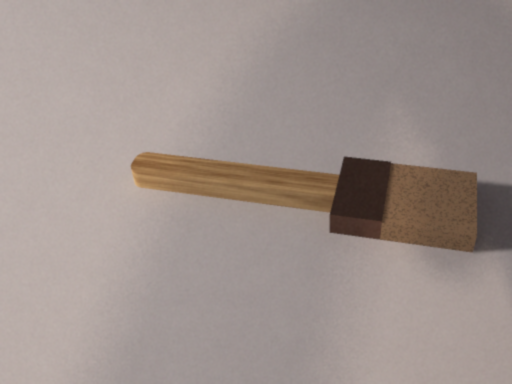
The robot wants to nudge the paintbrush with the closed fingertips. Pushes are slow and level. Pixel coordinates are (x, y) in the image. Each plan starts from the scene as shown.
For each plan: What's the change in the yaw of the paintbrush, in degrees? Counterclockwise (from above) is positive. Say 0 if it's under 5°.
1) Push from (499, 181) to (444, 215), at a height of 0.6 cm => -11
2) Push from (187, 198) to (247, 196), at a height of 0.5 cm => 0
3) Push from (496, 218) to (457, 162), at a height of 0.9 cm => 14
